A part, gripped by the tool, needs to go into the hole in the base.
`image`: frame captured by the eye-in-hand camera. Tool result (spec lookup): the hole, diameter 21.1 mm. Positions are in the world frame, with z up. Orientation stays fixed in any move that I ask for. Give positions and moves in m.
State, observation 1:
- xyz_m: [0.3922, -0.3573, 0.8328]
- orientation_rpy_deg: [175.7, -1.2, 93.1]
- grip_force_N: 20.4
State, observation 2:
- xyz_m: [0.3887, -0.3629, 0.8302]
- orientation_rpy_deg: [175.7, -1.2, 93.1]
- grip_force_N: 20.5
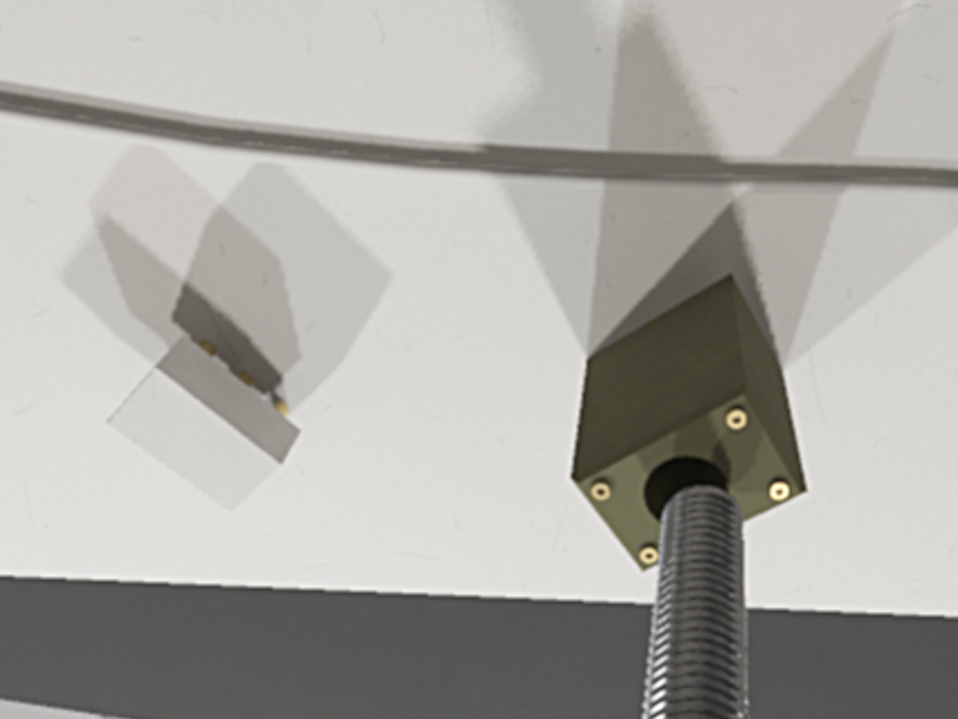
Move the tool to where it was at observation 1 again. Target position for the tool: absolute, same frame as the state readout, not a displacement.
[0.3922, -0.3573, 0.8328]
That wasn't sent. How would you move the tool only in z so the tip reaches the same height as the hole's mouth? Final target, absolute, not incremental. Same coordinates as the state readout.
[0.3887, -0.3629, 0.8224]
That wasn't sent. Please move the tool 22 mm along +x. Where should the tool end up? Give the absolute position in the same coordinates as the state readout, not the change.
[0.4107, -0.3629, 0.8302]
